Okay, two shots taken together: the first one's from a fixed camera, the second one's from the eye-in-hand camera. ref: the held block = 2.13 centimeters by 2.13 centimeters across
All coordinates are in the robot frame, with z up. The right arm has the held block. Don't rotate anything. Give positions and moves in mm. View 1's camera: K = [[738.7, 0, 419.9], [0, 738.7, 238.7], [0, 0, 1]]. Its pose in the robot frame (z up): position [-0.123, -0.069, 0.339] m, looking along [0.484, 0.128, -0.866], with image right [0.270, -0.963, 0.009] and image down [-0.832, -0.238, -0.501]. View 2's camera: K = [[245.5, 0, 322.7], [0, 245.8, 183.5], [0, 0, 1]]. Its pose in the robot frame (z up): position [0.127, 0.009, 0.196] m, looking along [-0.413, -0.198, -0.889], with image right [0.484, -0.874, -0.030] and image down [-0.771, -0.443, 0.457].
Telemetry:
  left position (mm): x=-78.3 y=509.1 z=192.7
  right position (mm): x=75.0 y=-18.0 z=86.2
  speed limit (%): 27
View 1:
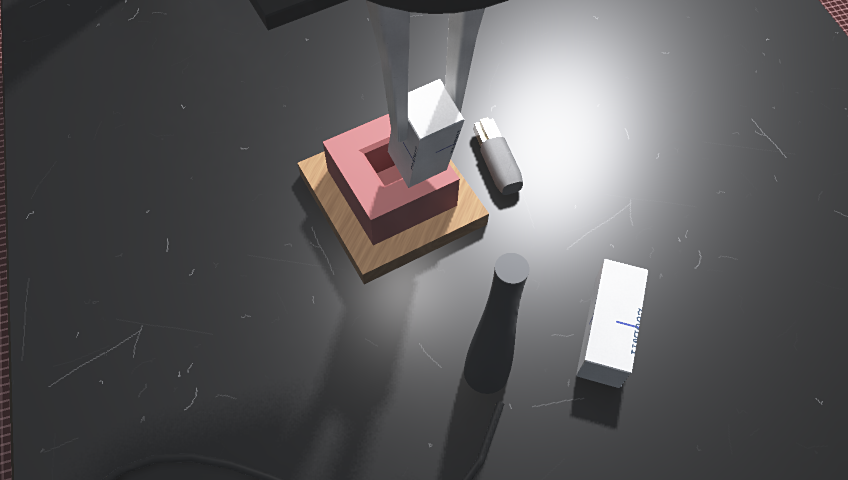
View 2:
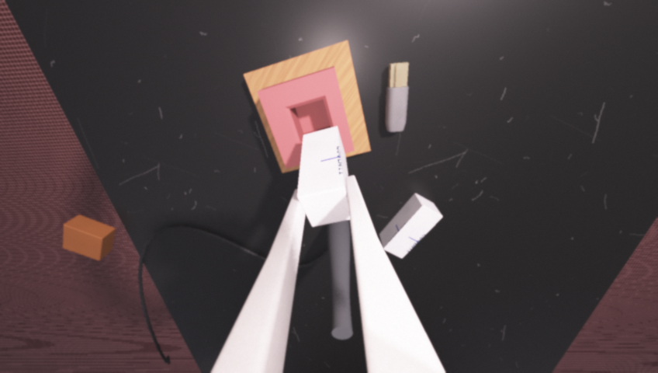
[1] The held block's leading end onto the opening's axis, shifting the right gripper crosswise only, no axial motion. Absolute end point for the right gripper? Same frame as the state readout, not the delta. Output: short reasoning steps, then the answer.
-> Now at x=75.0 y=-18.0 z=86.2
Move by x=5.8 y=13.8 z=0.0
x: 75.0 + 5.8 = 80.8
y: -18.0 + 13.8 = -4.2
z: 86.2 + 0.0 = 86.2
Answer: x=80.8 y=-4.2 z=86.2
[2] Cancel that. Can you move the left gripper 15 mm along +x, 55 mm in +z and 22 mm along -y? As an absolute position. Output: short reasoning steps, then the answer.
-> Now at x=-78.3 y=509.1 z=192.7
Move by x=15.0 y=-22.0 z=55.0
x: -78.3 + 15.0 = -63.3
y: 509.1 - 22.0 = 487.1
z: 192.7 + 55.0 = 247.7
Answer: x=-63.3 y=487.1 z=247.7
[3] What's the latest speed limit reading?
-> 27%
